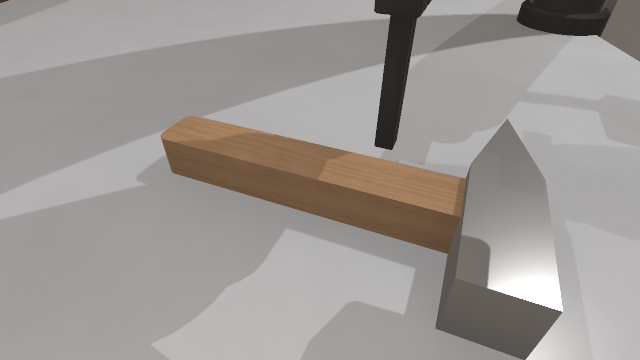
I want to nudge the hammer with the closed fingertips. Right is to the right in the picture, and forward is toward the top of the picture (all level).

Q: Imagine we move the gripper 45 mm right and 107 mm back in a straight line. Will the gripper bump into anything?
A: Yes
